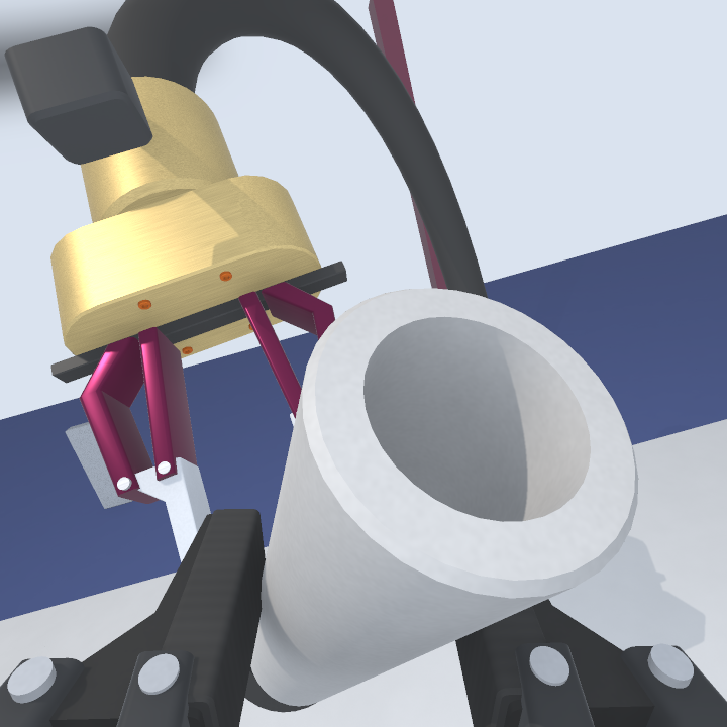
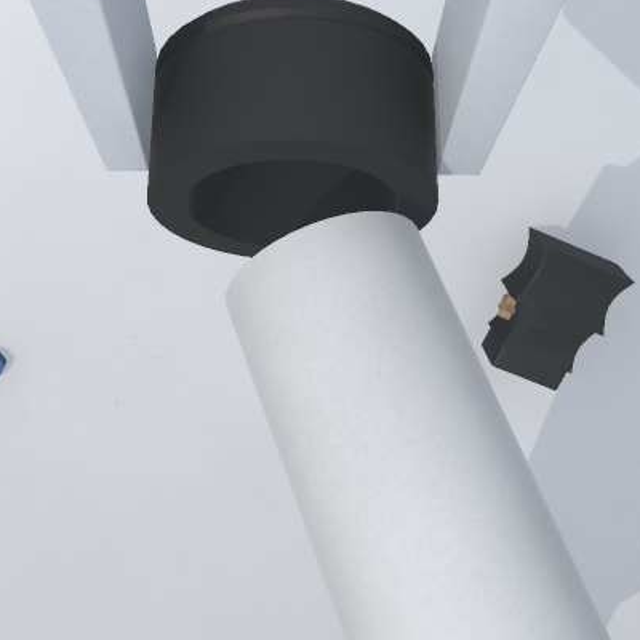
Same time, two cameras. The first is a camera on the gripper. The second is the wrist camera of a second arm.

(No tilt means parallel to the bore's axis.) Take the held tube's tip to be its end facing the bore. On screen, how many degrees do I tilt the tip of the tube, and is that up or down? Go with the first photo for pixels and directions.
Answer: 14°, up
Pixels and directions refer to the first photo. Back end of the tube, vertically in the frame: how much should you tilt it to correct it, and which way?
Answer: 14°, down
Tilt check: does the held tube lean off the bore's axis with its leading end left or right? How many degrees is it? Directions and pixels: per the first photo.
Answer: left, 16°
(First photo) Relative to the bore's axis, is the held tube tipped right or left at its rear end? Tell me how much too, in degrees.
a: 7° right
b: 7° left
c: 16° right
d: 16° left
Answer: c
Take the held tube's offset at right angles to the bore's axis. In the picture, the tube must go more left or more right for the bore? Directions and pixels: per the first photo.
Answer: More left
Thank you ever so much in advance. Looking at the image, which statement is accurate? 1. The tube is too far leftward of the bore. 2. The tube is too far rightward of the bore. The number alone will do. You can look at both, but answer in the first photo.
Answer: 2
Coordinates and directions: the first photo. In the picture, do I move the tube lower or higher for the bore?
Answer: Move it higher in the picture.
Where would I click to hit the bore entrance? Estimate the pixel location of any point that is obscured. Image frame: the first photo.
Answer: (287, 628)
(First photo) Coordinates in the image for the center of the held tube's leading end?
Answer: (302, 641)
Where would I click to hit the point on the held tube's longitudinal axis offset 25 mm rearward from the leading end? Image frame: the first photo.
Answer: (314, 625)
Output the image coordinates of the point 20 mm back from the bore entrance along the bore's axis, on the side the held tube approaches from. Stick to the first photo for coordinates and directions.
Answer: (273, 634)
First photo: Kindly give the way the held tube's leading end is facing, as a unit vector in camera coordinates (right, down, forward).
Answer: [-0.22, 0.61, 0.76]
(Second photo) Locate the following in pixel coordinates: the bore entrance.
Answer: (292, 207)
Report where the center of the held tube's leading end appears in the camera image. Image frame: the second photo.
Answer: (323, 271)
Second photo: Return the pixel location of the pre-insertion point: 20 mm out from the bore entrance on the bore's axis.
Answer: (290, 334)
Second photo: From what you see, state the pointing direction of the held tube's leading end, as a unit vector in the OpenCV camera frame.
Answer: [-0.32, -0.83, 0.46]
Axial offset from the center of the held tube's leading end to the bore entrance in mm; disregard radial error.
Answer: 8.5 mm
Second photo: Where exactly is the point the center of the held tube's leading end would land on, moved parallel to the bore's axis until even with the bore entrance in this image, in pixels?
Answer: (323, 220)
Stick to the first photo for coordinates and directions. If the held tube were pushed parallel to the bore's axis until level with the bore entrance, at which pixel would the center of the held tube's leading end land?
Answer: (307, 637)
